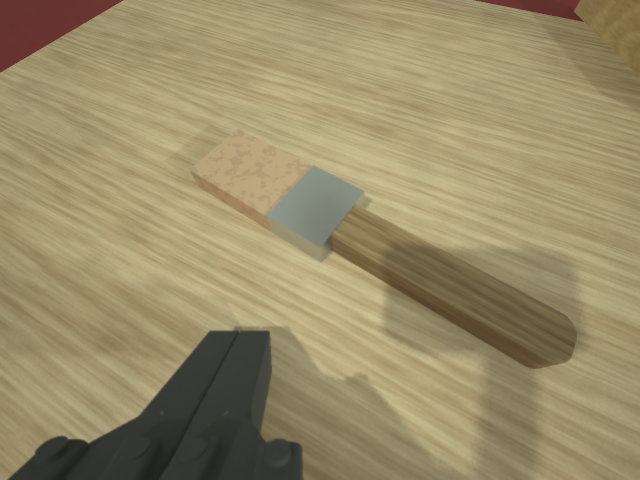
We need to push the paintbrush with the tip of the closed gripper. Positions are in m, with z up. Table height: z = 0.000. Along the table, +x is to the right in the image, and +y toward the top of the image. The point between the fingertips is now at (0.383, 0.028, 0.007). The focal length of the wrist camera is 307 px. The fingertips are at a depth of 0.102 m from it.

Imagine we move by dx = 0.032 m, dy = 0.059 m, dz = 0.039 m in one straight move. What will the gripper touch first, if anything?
Nothing
